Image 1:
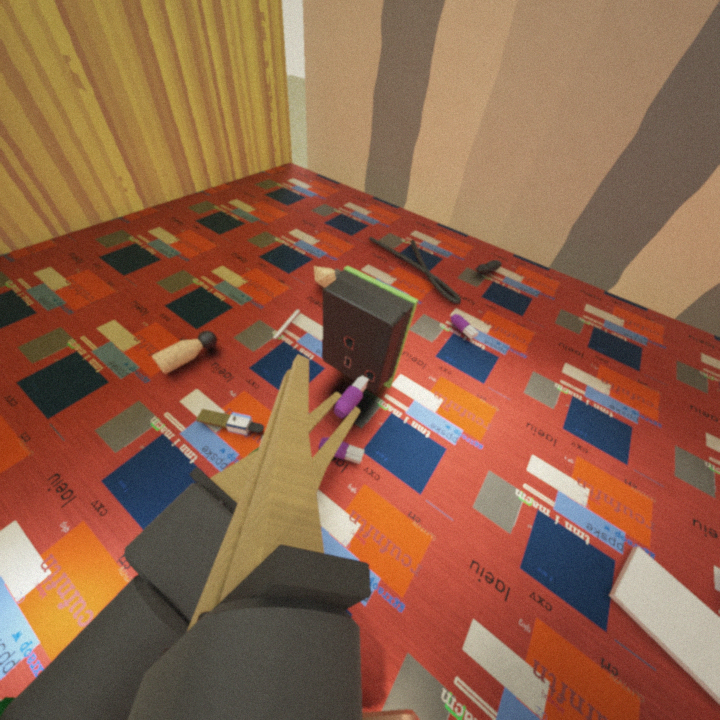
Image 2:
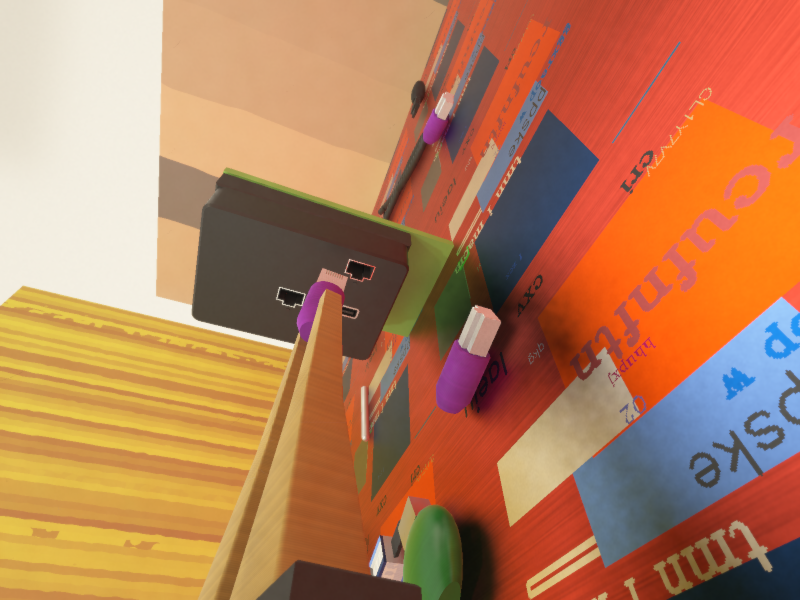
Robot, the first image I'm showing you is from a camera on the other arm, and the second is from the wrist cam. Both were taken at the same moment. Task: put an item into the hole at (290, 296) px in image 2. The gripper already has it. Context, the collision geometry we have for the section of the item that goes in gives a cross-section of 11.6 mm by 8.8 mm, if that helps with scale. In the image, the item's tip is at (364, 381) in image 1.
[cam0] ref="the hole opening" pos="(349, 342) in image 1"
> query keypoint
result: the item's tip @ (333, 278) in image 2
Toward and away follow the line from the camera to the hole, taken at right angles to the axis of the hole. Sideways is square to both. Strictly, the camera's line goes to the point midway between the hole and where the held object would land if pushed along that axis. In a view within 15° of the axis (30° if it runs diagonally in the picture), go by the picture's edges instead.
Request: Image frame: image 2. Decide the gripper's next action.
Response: Tilt the item's rear end 5° right and 4° to the far side, pivoting on its tip. Shift the item 0.017 m left and 0.029 m to the far side. Then slide it straight in.
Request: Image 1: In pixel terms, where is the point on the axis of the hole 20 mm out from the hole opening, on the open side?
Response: (336, 356)
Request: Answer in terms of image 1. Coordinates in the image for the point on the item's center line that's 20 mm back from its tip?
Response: (352, 395)
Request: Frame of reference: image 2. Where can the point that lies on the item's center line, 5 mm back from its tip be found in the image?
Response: (331, 284)
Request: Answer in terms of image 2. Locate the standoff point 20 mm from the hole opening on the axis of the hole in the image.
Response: (283, 322)
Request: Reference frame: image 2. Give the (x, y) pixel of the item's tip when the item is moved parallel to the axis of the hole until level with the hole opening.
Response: (336, 258)
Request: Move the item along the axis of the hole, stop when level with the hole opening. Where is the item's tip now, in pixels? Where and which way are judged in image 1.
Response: (374, 369)
